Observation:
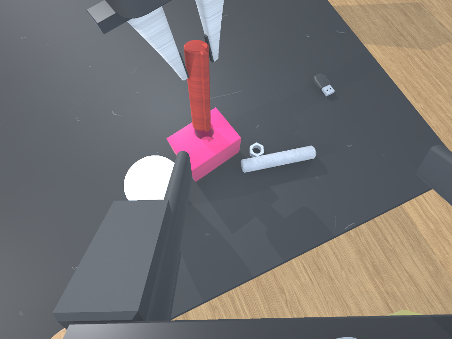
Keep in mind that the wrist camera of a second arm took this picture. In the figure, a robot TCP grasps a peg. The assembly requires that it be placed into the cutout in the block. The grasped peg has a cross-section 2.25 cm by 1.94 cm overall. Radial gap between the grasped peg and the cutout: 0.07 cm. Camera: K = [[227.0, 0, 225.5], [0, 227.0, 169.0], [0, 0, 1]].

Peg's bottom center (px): (201, 124)
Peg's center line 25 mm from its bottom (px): (200, 105)
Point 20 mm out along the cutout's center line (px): (202, 121)
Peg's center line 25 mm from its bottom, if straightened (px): (199, 111)
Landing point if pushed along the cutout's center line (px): (202, 127)
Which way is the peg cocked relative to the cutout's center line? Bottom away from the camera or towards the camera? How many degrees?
17° towards
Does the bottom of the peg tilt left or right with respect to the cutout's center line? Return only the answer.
Left
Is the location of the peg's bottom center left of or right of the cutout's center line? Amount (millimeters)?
1.8 mm left
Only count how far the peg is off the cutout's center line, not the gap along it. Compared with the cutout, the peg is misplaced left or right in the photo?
Left
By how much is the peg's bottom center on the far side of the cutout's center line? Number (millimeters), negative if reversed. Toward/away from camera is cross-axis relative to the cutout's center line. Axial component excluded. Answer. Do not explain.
+3.8
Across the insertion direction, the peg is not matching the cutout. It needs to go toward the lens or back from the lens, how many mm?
Toward the lens, 3.8 mm.
